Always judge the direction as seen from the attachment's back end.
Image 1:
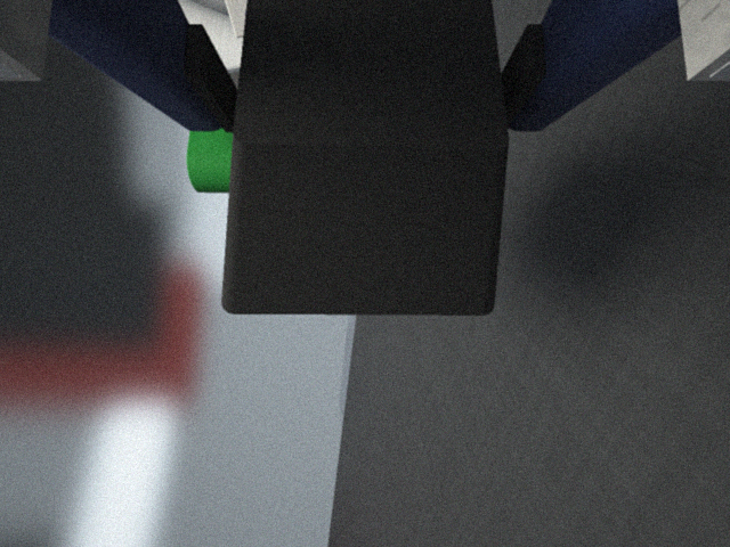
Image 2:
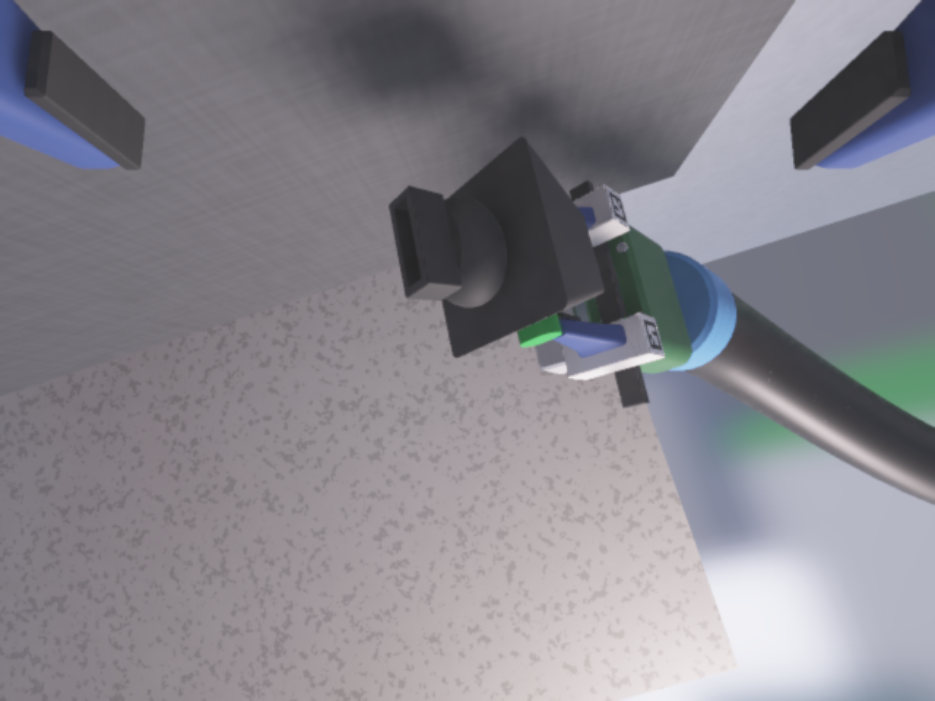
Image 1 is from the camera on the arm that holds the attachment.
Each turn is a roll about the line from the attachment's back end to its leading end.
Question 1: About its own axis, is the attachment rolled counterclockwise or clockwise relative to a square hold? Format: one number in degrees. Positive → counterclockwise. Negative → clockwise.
0.2
